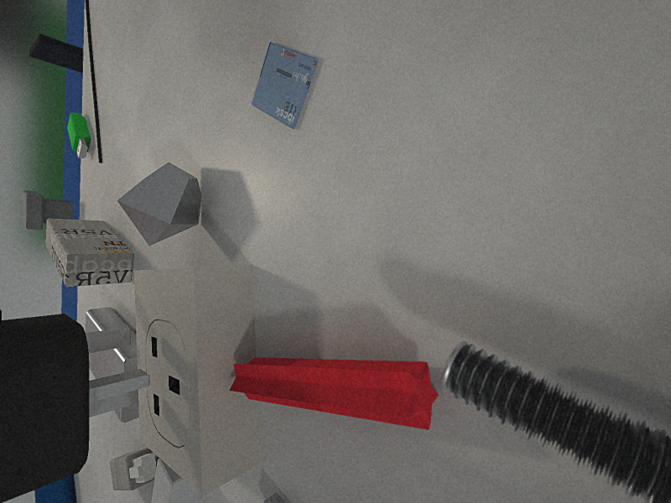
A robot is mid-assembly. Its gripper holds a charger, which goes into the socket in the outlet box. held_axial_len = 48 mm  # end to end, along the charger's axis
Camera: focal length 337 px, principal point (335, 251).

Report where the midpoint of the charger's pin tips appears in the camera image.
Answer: (138, 371)

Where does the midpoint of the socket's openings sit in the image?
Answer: (165, 380)

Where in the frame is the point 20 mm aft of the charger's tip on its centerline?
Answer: (67, 388)

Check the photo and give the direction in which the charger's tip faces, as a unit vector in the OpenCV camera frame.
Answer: [0.67, 0.00, 0.74]

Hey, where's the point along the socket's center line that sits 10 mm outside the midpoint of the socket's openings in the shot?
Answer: (134, 389)

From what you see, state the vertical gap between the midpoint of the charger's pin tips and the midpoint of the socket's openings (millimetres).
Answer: 7.7

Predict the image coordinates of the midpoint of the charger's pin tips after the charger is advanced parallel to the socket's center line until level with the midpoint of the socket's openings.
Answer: (161, 365)

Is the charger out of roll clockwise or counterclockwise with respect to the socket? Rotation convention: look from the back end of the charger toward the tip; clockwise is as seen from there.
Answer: clockwise

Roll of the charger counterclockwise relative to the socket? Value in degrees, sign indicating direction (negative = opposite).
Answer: -3

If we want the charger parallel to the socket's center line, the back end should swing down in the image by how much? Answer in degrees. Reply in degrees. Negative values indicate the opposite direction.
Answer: 1

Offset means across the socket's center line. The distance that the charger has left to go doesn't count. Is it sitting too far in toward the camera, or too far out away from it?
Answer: Too far out away from it

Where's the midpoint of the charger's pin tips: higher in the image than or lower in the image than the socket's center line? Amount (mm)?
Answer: 5.6 mm higher
